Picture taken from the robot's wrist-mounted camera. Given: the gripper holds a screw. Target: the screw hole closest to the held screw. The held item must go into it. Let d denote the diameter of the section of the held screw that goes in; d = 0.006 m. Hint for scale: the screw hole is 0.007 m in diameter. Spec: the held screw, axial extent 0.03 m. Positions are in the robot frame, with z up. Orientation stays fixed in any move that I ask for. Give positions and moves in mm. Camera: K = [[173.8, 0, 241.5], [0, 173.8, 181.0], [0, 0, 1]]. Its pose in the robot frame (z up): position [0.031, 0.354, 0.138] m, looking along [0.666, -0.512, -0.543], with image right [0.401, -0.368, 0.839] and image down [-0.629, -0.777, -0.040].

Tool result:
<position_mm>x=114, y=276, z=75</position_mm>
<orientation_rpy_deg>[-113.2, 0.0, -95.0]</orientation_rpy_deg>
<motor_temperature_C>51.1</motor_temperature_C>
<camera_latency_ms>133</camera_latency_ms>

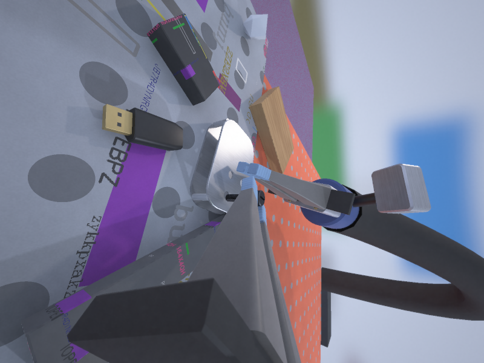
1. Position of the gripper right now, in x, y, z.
x=114, y=276, z=75

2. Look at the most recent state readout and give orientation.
[-113.2, 0.0, -95.0]
